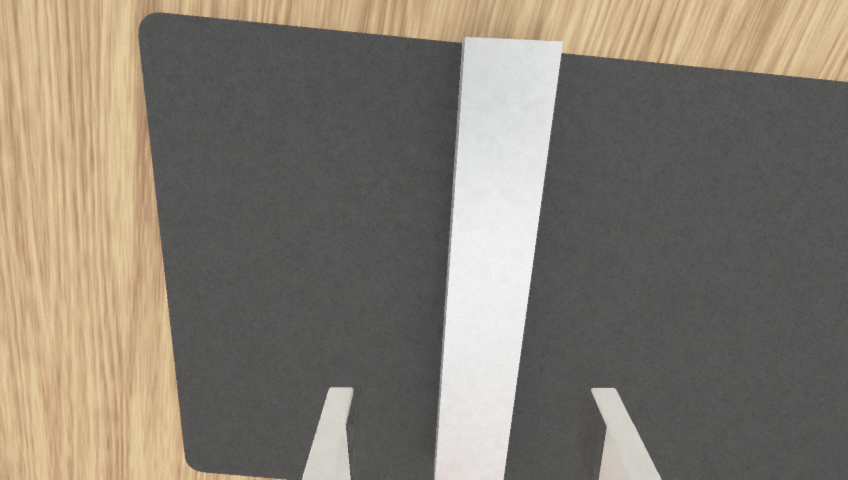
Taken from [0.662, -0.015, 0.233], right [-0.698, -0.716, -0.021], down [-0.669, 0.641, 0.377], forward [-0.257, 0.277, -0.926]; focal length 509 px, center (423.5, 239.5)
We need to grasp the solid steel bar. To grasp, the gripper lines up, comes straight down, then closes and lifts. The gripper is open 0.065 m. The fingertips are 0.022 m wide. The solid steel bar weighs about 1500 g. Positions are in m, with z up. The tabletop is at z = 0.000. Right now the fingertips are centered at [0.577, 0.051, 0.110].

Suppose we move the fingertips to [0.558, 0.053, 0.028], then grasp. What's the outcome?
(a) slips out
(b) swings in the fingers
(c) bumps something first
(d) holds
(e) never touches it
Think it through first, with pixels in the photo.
Open fingertips: [413, 317] and [554, 317]
Their height above the table: 0.028 m
Way in: clear.
Between the pads: nothing. They close 0.006 m short of it.
Answer: e

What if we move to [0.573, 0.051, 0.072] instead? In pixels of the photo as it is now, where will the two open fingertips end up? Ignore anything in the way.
[384, 349] and [559, 349]

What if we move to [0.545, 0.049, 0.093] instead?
[440, 429] and [627, 429]

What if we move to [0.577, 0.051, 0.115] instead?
[361, 424] and [582, 425]
